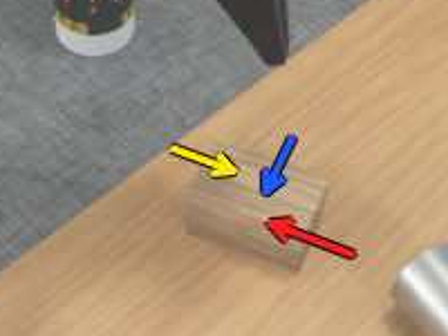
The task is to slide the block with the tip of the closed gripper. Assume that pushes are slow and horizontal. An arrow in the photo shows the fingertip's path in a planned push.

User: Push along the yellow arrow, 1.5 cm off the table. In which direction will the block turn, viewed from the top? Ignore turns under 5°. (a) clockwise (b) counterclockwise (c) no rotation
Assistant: a
